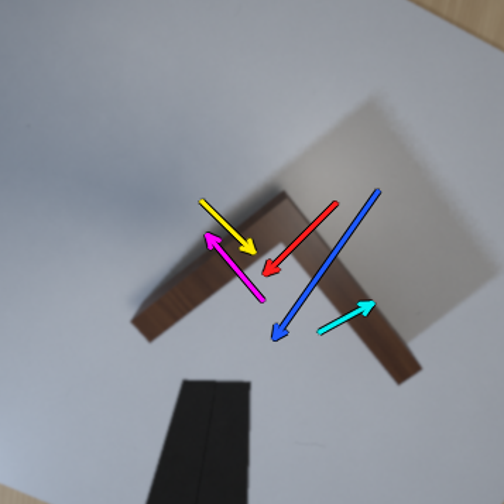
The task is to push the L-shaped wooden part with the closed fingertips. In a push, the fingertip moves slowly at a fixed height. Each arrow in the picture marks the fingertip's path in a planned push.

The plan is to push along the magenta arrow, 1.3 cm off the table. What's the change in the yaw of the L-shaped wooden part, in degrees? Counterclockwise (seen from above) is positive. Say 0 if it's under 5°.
-13
